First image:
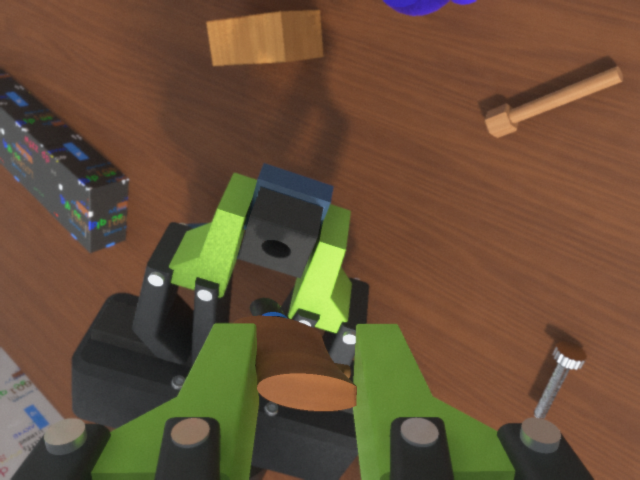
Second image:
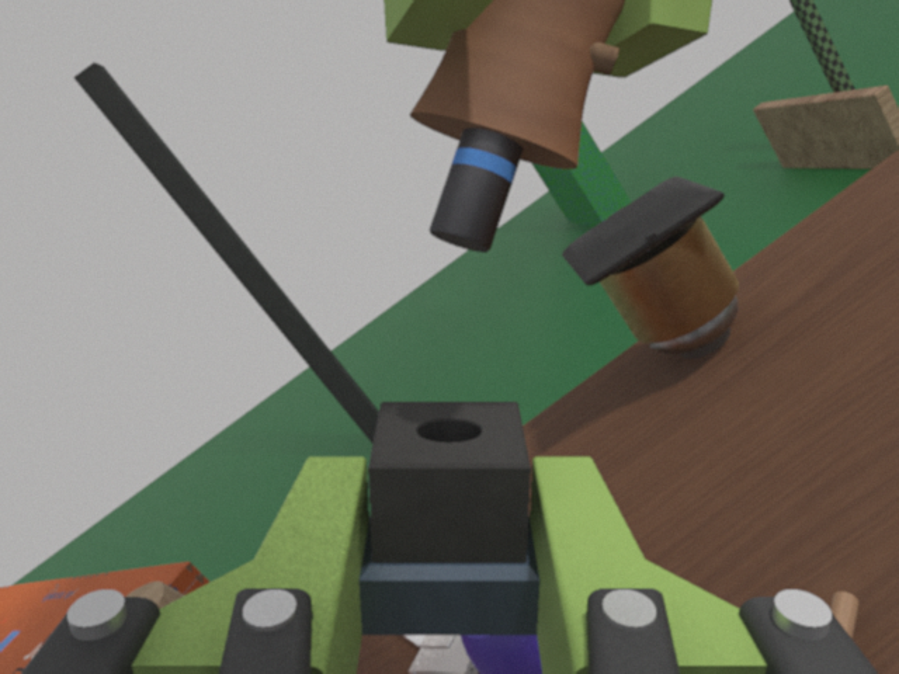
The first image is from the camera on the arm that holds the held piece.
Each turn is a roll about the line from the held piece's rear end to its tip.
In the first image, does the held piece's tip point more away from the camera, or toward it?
Away
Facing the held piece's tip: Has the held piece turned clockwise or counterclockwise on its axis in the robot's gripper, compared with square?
Counterclockwise
